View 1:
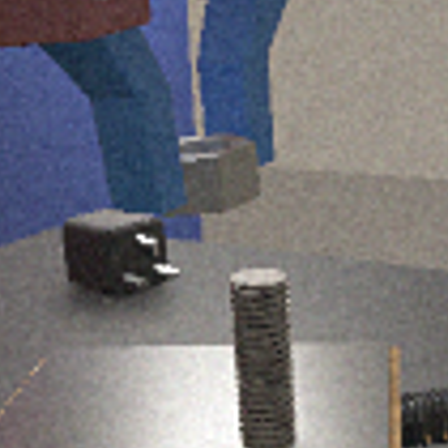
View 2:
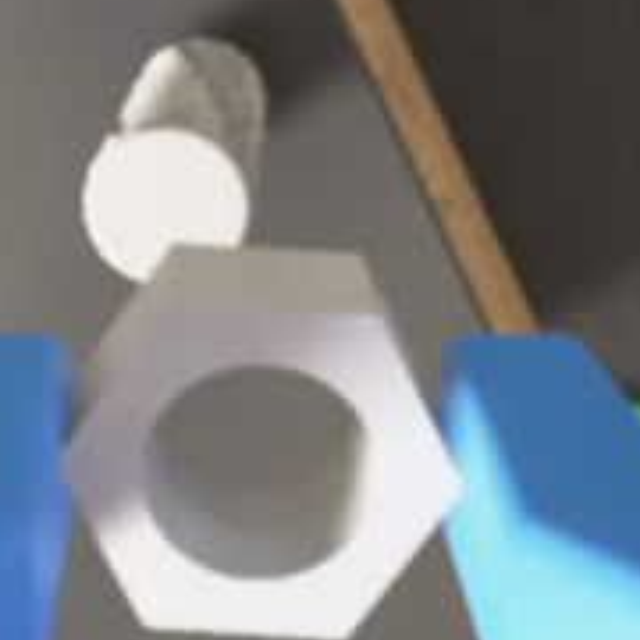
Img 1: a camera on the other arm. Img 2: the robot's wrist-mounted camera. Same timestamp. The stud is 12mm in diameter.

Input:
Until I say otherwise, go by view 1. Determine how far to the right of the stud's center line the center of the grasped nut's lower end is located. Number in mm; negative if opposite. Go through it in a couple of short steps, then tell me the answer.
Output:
Leading end at [202, 200], stud at [258, 276]
Gap along the axis ≈ 15.9 mm
Pushed straight on, it lands at [208, 282]
Its miss has a component of 50.6 px to the left
Scale that way ≈ 5.25 px/mm
Offset = 50.6 / 5.25 = 9.6 mm
Final answer: -9.6
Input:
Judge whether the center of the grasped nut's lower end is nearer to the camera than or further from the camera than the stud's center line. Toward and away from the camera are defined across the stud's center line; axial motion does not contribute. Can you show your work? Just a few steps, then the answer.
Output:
View 1: leading end at [202, 200], stud at [258, 276]
View 2: leading end at [253, 396], stud at [167, 207]
Let g be the gap along the axis, d the offset away from view 1's camera, and s the offset to the right in view 1
s ≈ -9.6 mm
In view 1 it looks 14.8 mm out along the axis: 0.96 g + 0.28 d + 0.01 s = 14.8
In view 2 it looks 9.2 mm out along the axis: 0.29 g + 0.76 d - 0.58 s = 9.2
Solving: g = 15.9 mm, d = -1.3 mm
Final answer: nearer
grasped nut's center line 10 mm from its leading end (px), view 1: [195, 148]
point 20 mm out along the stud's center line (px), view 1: [252, 174]
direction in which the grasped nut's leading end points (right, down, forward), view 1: [0.10, 0.91, 0.41]
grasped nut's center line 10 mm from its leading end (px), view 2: [259, 473]
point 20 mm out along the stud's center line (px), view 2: [134, 305]
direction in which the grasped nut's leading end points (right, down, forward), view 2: [0.00, -0.25, 0.97]
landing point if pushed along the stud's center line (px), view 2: [262, 306]
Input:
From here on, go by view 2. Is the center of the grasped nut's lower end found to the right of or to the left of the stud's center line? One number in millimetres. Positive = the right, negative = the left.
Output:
7.9
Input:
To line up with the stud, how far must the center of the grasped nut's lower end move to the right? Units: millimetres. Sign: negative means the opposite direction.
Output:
-7.9
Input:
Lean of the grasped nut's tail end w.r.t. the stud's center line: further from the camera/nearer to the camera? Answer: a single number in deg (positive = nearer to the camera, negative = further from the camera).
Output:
0
